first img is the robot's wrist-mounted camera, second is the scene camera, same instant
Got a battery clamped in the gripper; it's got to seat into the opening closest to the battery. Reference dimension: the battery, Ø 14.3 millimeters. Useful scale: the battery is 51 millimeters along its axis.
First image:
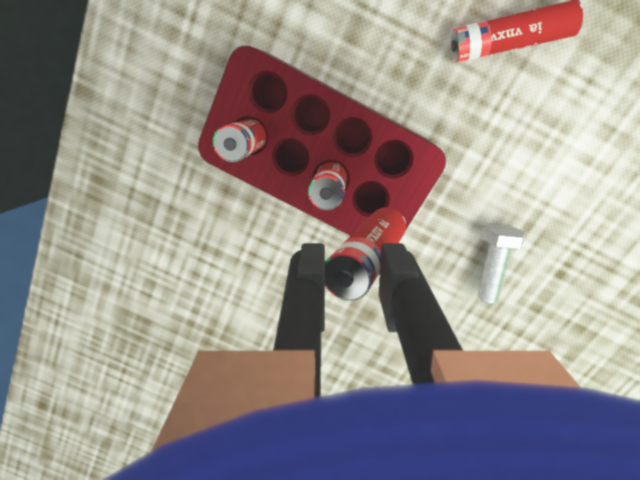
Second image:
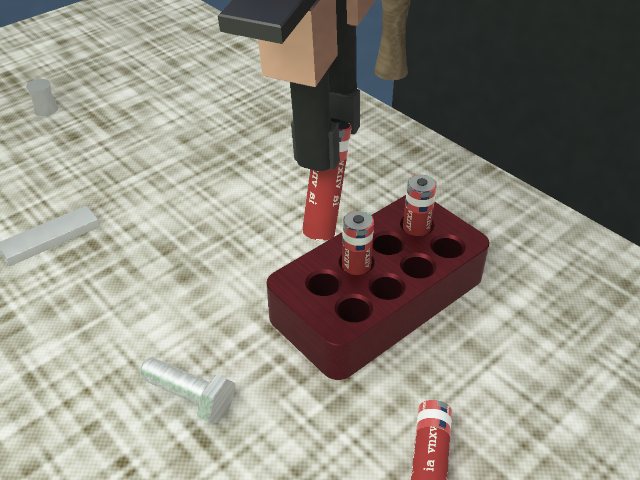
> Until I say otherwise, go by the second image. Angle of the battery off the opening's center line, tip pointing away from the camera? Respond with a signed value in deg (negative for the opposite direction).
-15
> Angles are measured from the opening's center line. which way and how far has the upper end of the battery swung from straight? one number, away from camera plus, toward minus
+15°
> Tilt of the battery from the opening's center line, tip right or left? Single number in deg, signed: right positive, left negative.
-7
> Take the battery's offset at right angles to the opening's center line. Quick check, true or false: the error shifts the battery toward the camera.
True
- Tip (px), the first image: (387, 225)
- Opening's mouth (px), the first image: (370, 199)
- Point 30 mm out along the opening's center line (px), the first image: (372, 219)
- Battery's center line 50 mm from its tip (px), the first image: (345, 277)
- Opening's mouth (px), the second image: (323, 282)
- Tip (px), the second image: (318, 233)
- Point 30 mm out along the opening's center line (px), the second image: (323, 235)
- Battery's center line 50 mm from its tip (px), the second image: (334, 123)
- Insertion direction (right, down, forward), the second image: [0.00, 0.73, 0.68]
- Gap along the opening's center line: 36.3 mm
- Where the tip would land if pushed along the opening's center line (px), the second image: (318, 290)
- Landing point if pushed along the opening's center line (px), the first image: (383, 200)
